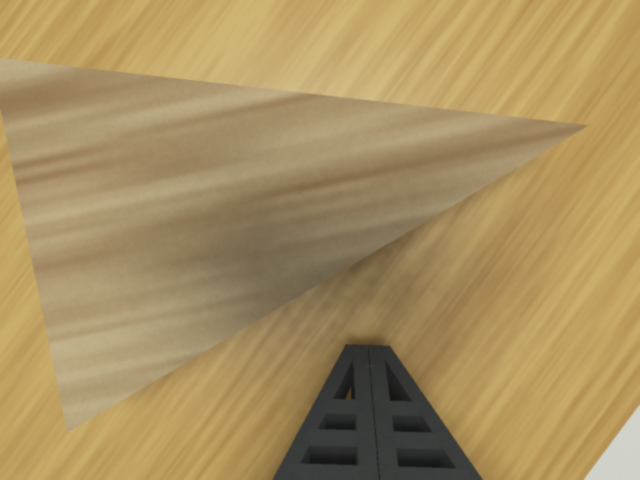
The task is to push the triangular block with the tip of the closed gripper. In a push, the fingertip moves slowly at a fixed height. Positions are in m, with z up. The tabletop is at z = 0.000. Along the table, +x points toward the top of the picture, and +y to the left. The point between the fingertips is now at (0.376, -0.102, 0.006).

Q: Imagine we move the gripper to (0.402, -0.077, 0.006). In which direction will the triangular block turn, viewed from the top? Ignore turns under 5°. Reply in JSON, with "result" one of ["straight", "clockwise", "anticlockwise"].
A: {"result": "straight"}
